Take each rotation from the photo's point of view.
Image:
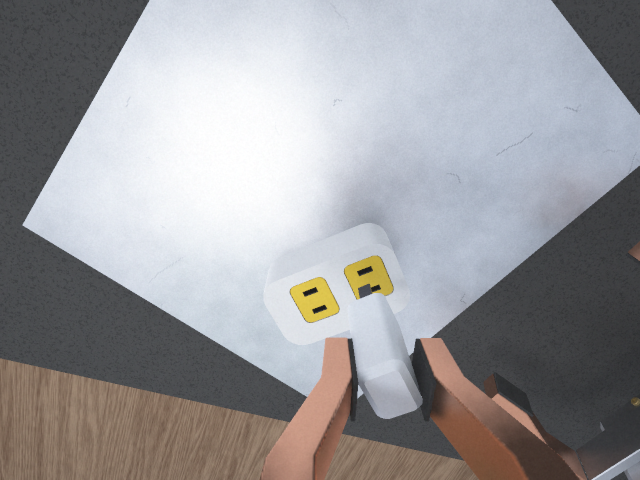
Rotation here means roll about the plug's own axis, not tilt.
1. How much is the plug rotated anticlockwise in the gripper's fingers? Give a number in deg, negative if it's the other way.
27
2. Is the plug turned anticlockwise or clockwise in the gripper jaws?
anticlockwise
